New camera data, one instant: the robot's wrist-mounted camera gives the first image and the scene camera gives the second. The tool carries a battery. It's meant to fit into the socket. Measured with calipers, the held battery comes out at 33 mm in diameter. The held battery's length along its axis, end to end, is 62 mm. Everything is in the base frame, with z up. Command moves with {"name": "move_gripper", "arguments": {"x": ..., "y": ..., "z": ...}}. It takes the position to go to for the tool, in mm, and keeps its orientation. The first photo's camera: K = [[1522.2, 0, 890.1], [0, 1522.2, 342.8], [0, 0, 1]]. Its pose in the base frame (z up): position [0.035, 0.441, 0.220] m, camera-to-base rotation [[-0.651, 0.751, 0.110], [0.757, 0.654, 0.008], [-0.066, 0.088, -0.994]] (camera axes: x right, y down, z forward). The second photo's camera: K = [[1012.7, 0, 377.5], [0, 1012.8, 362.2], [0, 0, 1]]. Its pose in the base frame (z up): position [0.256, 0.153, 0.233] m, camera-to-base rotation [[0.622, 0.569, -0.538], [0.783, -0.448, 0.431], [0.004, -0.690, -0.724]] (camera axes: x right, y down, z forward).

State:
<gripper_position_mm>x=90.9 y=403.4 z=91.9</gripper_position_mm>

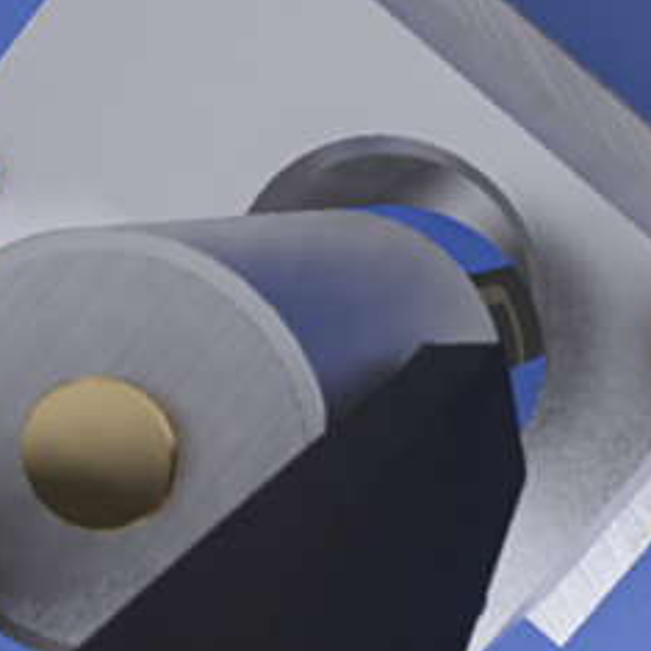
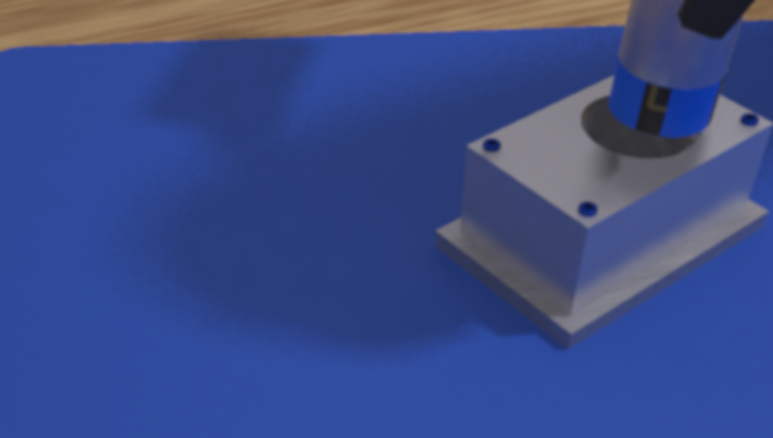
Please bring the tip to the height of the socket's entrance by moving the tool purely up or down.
{"name": "move_gripper", "arguments": {"x": 90.9, "y": 403.4, "z": 87.9}}
